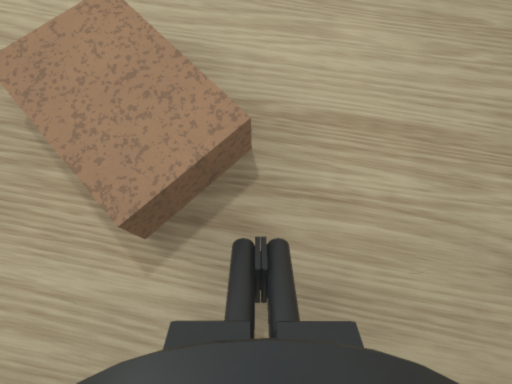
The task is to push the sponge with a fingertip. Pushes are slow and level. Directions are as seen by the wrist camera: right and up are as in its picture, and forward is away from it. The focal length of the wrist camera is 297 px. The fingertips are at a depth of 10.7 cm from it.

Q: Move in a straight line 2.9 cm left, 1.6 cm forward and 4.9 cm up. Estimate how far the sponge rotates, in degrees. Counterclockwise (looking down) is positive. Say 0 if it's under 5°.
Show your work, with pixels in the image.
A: The push goes from (260, 253) to (188, 126).
In the image, it goes mostly up.
The center of mass is at (126, 107).
The push's line passes right of the center of mass.
Pushing up, right of the center of mass, turns it counterclockwise.
Answer: 9

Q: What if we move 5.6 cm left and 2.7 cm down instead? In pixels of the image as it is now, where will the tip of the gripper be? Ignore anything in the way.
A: (103, 327)

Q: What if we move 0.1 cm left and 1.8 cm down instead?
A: (259, 302)

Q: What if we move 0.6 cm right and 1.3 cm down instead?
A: (278, 288)
